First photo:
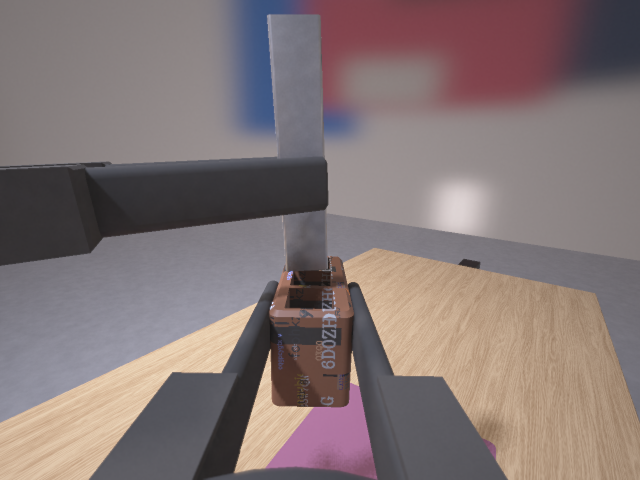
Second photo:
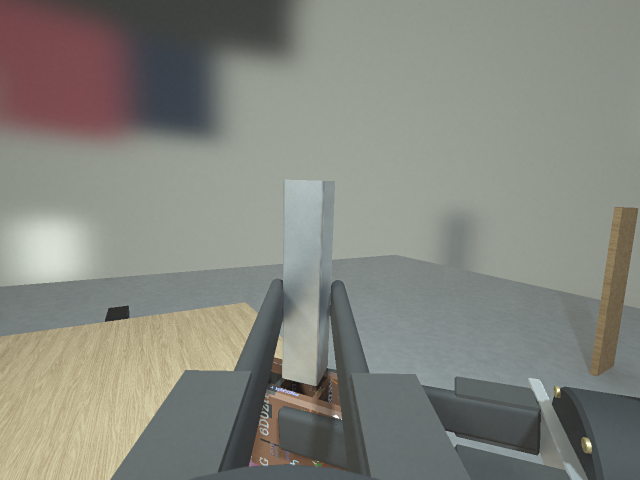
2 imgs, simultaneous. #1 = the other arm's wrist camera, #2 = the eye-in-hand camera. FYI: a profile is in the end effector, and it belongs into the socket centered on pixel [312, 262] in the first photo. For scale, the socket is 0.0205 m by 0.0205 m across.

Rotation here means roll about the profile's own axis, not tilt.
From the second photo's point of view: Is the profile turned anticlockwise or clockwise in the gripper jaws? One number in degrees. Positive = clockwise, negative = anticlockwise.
19
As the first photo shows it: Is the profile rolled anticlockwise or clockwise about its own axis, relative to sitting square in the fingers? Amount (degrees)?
19 degrees clockwise
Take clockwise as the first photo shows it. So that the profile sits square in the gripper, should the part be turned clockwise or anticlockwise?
Anticlockwise
